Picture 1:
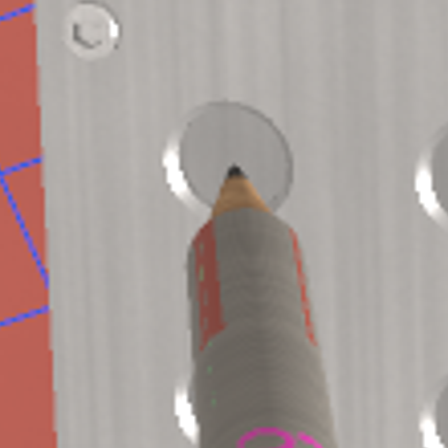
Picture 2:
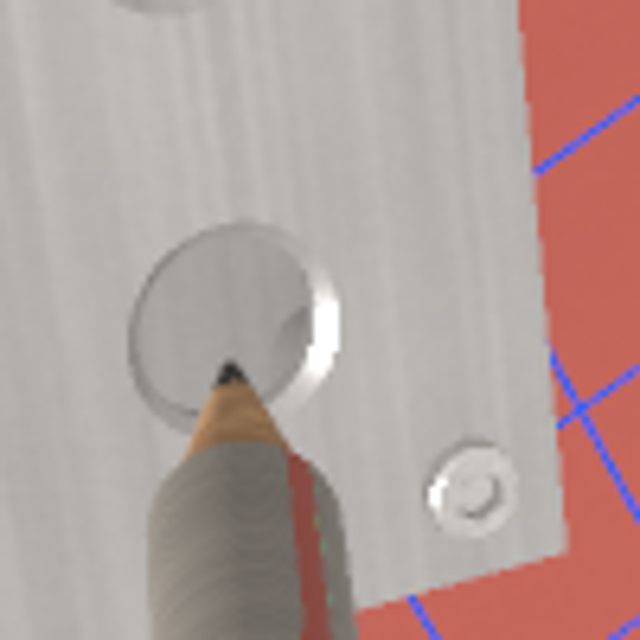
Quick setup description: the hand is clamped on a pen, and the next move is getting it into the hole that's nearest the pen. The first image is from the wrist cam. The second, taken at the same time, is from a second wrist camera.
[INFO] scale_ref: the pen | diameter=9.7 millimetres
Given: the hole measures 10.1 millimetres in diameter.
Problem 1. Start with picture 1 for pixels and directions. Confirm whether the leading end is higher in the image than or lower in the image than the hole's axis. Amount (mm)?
Higher, 0.7 mm
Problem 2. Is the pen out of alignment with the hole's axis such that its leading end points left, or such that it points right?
Left
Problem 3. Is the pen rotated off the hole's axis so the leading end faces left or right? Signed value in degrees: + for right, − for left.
-18
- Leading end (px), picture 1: [234, 170]
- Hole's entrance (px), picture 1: [229, 164]
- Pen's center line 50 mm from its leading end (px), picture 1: [263, 410]
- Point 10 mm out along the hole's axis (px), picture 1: [196, 200]
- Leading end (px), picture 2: [230, 370]
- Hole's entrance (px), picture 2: [233, 333]
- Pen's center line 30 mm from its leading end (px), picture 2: [250, 600]
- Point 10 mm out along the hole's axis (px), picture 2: [300, 395]
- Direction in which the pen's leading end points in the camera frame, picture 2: [-0.04, -0.57, 0.82]
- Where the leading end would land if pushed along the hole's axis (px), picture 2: [209, 350]
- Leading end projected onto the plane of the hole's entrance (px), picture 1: [244, 159]
